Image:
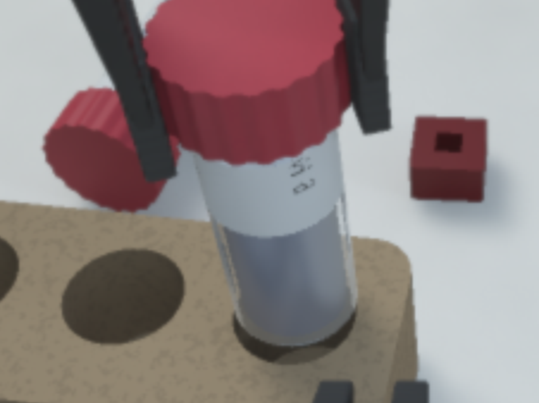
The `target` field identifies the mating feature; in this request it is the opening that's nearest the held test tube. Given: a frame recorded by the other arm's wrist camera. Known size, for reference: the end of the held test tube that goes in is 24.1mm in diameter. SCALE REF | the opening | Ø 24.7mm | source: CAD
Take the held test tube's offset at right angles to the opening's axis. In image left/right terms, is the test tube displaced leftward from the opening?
No
